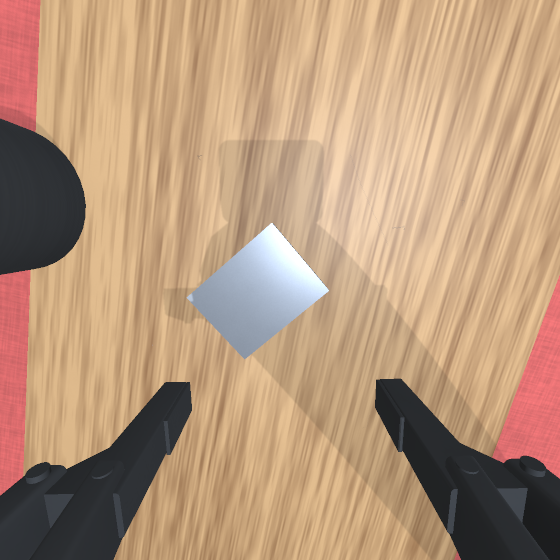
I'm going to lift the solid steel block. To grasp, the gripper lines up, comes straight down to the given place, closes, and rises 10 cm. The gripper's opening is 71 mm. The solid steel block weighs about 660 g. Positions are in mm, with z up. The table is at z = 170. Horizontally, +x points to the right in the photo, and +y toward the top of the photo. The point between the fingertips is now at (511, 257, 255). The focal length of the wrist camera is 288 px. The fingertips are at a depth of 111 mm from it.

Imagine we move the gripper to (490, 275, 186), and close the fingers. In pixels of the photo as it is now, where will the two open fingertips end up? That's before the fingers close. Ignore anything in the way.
(189, 304) and (305, 302)

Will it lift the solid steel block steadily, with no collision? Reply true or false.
false

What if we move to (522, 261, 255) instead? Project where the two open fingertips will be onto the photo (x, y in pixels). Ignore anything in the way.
(217, 386) and (403, 383)

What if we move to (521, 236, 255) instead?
(218, 444) and (395, 441)

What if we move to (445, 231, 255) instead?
(30, 455) and (205, 453)

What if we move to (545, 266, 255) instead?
(279, 374) and (466, 371)
